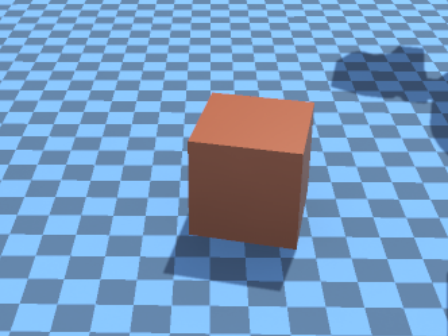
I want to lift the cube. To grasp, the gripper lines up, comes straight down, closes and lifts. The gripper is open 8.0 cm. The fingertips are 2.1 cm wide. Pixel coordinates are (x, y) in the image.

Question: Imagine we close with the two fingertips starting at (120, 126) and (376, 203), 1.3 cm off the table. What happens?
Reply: It's held firmly, and lifts cleanly.
